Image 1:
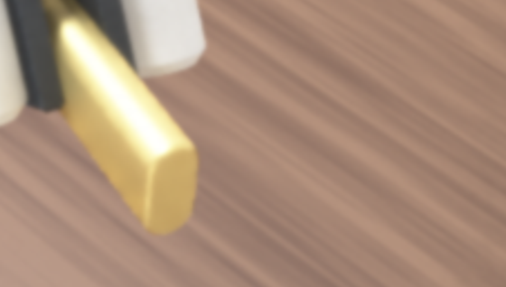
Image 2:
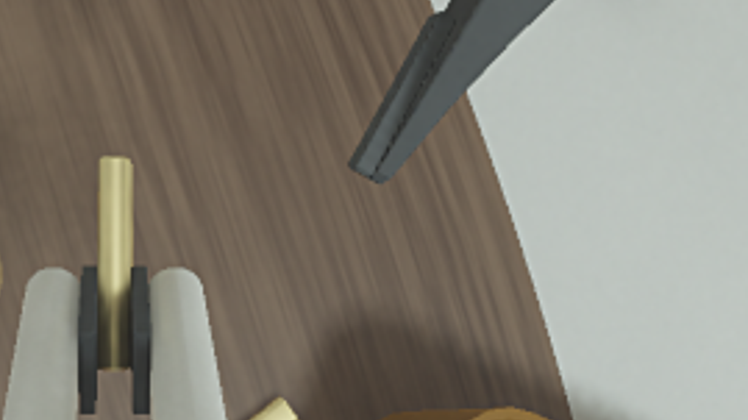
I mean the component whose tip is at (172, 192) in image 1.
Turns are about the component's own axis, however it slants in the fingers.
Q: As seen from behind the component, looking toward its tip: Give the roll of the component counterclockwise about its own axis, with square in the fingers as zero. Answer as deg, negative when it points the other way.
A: 4

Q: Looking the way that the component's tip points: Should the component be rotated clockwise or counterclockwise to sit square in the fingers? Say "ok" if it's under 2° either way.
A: Clockwise
